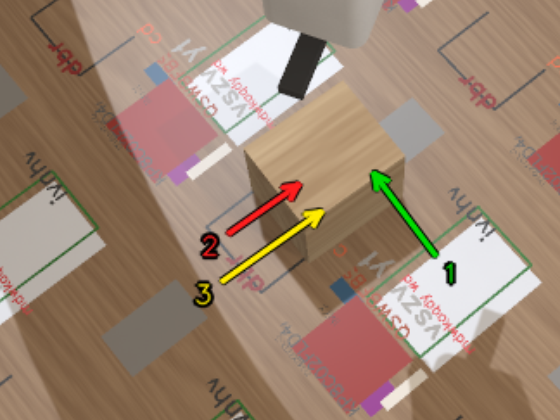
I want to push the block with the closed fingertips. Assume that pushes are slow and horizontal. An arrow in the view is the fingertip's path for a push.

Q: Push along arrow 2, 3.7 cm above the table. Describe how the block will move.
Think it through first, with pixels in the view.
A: The push goes from [229, 233] to [298, 185].
In the view, it goes mostly right.
The center of mass is at [325, 173]. Projected to the push's height, it's at [325, 166].
The push's line passes through the center of mass.
Pushing right, through the center of mass, slides it with almost no turn.
Answer: It slides along with almost no turn.
